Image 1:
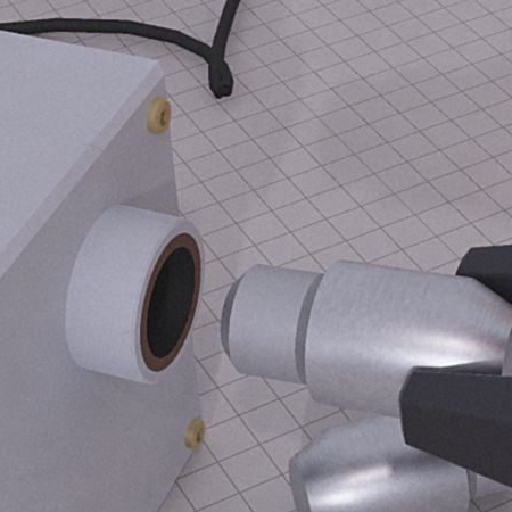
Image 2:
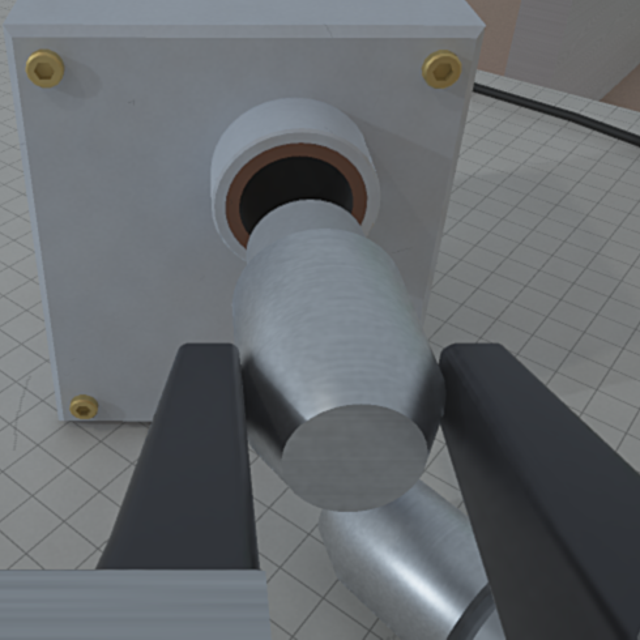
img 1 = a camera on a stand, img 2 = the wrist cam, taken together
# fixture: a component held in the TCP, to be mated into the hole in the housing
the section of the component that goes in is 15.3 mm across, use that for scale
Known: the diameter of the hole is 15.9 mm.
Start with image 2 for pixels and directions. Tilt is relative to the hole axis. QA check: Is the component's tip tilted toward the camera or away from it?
The tip is tilted 5° away from the camera.
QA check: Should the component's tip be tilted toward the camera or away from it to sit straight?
The tip should be tilted 5° toward the camera.
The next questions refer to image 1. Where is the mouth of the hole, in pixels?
(171, 302)
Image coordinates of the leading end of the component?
(236, 316)
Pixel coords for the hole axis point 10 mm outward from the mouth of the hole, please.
(237, 318)
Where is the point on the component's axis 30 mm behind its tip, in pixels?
(446, 350)
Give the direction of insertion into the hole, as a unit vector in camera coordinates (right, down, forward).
[-0.94, -0.22, 0.28]
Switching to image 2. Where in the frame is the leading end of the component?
(304, 245)
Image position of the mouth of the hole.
(295, 206)
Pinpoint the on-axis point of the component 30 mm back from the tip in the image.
(338, 394)
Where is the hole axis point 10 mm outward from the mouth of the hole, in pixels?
(303, 246)
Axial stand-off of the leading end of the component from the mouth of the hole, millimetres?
10 mm
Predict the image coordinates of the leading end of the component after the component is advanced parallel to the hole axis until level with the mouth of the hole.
(297, 206)
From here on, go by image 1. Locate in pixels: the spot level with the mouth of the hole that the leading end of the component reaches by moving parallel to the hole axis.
(171, 301)
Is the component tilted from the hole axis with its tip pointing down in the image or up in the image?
down
